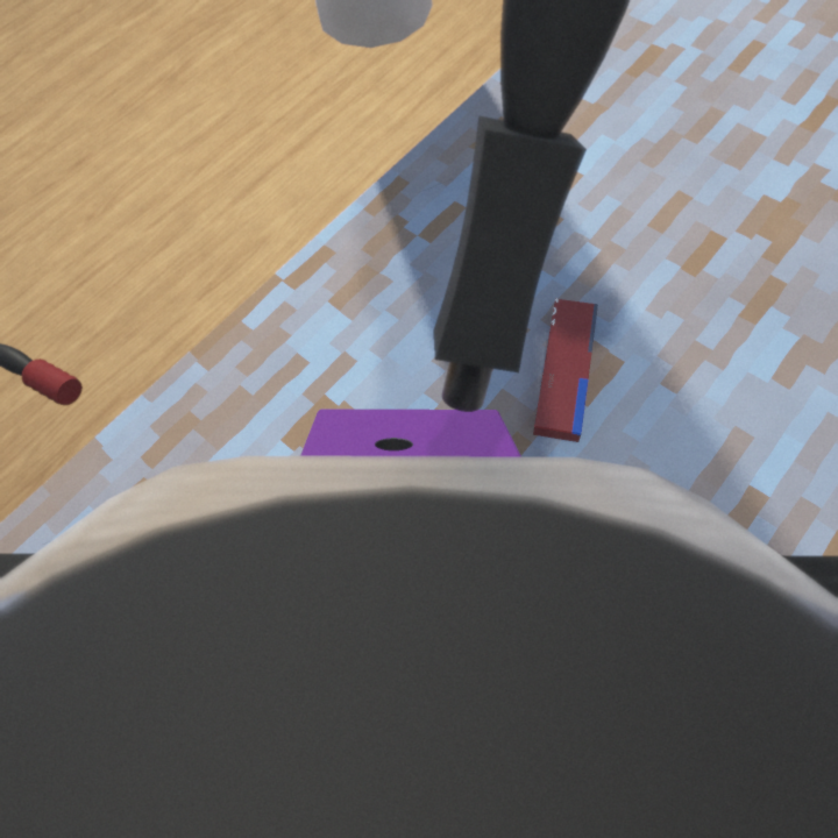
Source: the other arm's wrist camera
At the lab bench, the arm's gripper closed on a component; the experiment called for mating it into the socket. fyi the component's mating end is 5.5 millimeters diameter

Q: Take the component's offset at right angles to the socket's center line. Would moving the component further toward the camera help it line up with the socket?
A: No
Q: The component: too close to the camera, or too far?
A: Too close
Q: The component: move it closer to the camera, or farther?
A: Farther
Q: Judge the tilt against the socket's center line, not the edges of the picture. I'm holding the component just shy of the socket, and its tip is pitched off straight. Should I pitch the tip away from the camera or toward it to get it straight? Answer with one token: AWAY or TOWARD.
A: TOWARD
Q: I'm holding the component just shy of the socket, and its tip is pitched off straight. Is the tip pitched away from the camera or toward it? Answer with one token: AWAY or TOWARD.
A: AWAY
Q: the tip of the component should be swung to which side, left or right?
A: right
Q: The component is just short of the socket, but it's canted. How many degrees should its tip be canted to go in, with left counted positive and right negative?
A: -10°
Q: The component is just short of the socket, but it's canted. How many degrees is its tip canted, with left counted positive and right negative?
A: +10°
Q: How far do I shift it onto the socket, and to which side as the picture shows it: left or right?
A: 9.9 mm to the left
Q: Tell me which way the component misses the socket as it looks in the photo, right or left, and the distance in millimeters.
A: Right, 9.9 millimeters
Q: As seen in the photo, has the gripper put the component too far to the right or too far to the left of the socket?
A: It has put it too far to the right.
